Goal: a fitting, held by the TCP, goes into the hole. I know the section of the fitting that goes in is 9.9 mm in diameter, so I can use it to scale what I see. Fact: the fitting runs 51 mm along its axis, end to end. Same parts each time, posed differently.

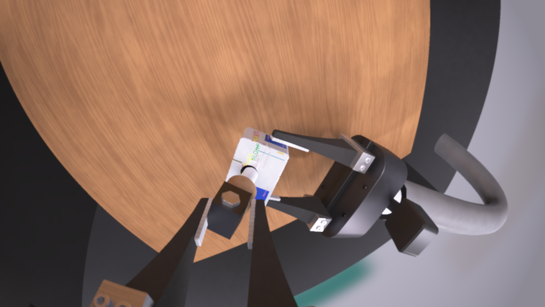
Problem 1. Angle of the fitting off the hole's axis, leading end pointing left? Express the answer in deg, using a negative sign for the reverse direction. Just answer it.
-10
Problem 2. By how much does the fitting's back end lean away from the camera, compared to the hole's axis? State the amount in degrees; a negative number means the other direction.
3
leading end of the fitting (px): (250, 173)
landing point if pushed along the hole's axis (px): (251, 172)

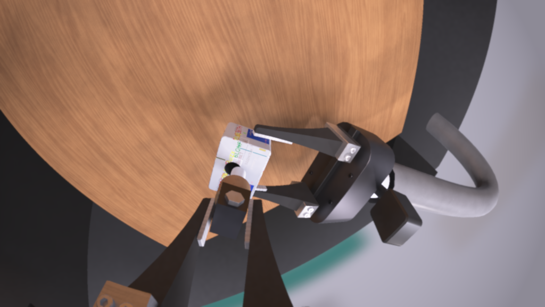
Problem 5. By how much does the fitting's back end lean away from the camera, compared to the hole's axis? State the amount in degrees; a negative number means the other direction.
-7
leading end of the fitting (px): (238, 172)
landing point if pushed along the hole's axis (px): (239, 170)

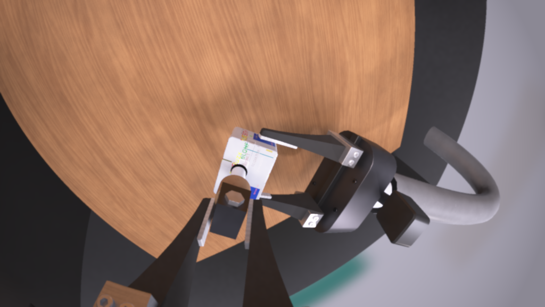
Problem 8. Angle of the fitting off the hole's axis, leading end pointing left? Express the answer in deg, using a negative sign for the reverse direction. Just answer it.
0
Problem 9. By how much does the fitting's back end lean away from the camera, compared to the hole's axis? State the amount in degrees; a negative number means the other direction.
0
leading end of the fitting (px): (238, 172)
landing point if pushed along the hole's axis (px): (238, 171)

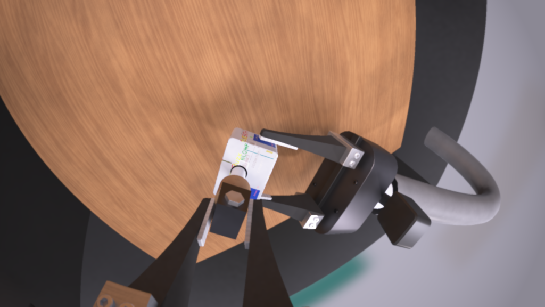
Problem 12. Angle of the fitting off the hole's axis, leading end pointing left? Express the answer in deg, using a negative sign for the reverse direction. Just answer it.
0
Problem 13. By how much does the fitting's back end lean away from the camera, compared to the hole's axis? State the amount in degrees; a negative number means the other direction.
0
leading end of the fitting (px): (238, 172)
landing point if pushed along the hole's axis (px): (238, 172)

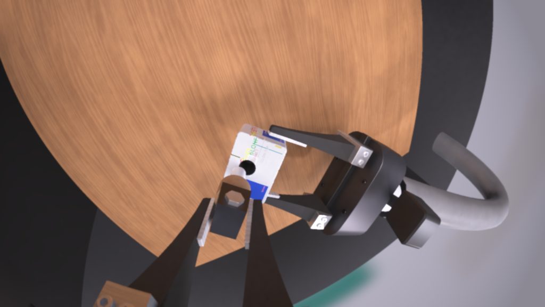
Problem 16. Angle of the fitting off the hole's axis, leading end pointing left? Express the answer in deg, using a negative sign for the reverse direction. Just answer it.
3
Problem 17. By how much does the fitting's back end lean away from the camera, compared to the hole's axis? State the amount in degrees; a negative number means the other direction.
1
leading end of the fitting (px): (238, 172)
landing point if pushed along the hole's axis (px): (239, 171)

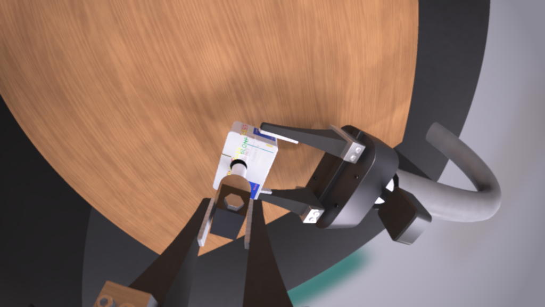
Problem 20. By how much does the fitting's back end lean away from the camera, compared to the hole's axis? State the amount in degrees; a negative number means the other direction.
3
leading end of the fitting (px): (239, 169)
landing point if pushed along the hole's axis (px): (239, 168)

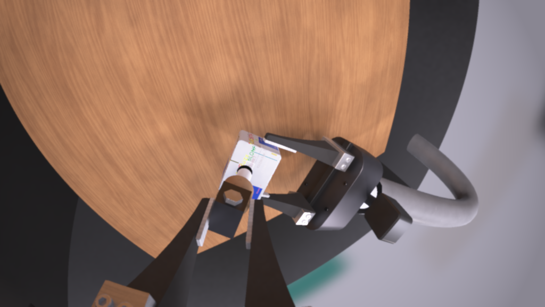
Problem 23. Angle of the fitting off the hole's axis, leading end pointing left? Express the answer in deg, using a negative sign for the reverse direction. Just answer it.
-10
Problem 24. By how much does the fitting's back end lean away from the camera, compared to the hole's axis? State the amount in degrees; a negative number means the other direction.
-2
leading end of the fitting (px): (244, 174)
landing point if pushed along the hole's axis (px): (244, 166)

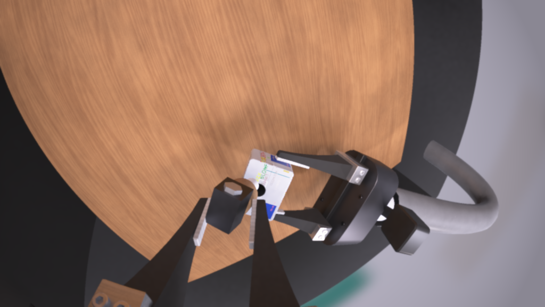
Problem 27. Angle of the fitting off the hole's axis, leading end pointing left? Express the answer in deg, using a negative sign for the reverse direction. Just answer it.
-14
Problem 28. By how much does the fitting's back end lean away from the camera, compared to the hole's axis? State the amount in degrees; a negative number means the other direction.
-10
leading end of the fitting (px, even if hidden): (251, 184)
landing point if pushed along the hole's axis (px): (252, 178)
